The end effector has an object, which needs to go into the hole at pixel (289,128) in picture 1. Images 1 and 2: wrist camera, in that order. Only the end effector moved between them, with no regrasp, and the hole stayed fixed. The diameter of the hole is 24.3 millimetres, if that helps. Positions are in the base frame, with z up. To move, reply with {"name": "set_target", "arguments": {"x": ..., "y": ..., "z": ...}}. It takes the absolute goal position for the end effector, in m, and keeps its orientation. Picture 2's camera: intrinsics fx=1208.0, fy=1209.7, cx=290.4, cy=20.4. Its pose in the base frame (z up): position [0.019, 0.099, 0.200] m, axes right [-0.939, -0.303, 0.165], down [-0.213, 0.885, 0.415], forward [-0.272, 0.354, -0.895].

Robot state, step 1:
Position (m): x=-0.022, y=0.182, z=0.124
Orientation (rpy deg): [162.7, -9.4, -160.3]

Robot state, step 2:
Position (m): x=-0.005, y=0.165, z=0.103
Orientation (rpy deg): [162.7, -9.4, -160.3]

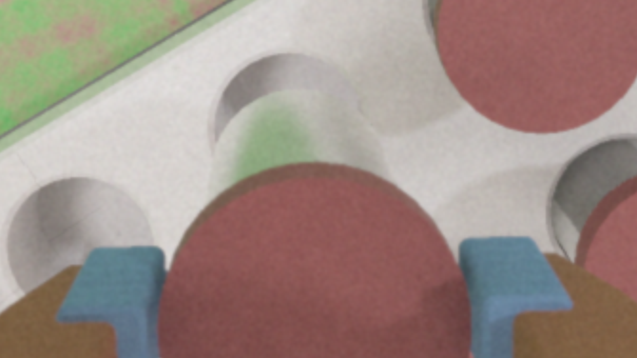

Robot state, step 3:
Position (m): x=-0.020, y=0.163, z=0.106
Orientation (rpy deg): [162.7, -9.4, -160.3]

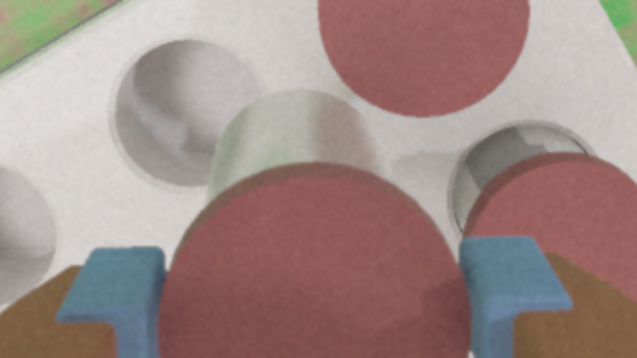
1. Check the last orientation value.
[162.7, -9.4, -160.3]
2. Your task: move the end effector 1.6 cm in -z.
{"name": "set_target", "arguments": {"x": -0.020, "y": 0.163, "z": 0.090}}
